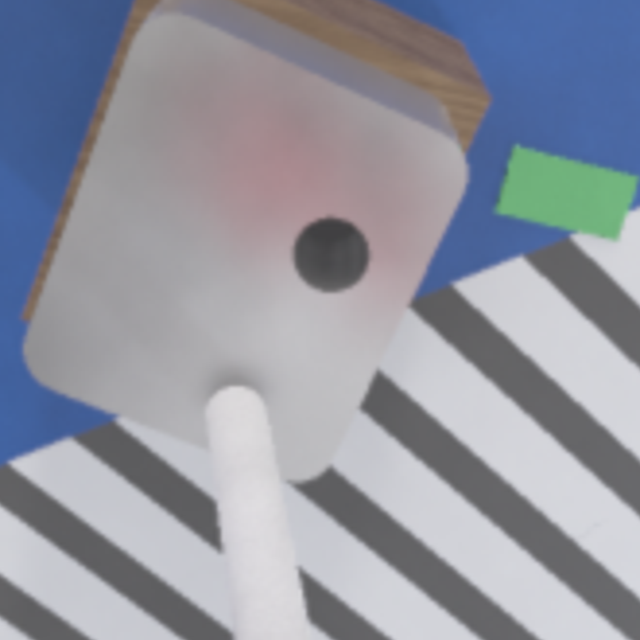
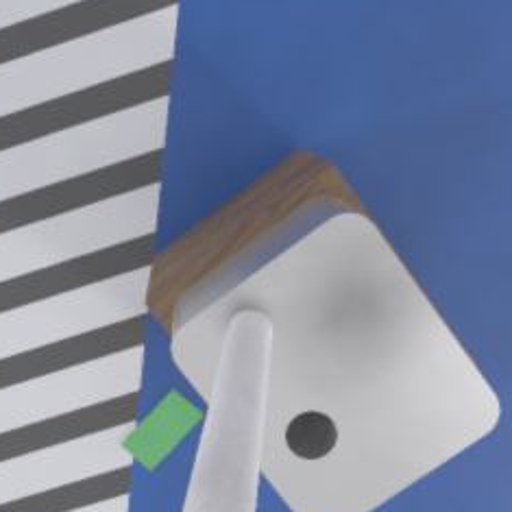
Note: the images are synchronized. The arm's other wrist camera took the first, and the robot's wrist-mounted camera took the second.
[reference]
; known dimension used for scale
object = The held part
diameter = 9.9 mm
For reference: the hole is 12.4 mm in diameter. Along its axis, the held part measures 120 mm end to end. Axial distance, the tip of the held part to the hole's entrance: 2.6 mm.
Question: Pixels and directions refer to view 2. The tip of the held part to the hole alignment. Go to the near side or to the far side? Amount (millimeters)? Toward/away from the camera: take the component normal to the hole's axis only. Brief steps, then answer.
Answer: View 2: tip at x=250, y=330, hole at x=311, y=435
View 1: tip at x=235, y=412, hole at x=331, y=255
Let g be the gap along the axis, d the offset away from view 2's camera, and s the offset to the right in view 2
s ≈ -5.9 mm
In view 2 it looks -26.0 mm out along the axis: 0.45 g + 0.89 d + 0.03 s = -26.0
In view 1 it looks 25.4 mm out along the axis: 0.3 g - 0.69 d - 0.66 s = 25.4
Solving: g = 2.3 mm, d = -30.2 mm
Answer: 30.2 mm to the far side
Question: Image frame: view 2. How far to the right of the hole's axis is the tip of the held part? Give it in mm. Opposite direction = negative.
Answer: -5.9
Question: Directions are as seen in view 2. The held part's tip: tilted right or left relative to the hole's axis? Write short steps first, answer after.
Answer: Tip at x=250, y=330
50 mm back along its center line: x=231, y=441
If it were straight, that would be at x=275, y=423
The difference has a component of 47.8 px left
At about 6.08 px/mm, that's 47.8 / 6.08 = 7.9 mm
Its back end leans asin(7.9 / 50) = 9° that way, so its tip points right
Answer: Right
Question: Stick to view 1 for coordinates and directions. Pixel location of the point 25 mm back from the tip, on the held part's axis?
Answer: x=248, y=492
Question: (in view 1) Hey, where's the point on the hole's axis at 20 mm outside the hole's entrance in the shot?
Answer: x=332, y=297
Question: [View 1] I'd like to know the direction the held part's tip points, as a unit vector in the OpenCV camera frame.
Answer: [-0.16, -0.54, 0.83]
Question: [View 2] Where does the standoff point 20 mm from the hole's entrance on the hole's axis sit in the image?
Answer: x=326, y=476
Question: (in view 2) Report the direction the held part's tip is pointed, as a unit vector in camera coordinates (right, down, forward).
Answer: [0.14, -0.27, 0.95]
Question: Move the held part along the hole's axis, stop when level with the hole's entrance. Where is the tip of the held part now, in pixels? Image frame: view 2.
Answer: x=249, y=327
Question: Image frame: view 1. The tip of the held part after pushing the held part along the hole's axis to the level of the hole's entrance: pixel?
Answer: x=236, y=406
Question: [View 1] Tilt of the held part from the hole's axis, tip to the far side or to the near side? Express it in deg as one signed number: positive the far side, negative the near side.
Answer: -5
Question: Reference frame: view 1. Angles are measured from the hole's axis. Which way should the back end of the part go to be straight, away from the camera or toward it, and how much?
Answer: Toward the camera, 5 degrees.
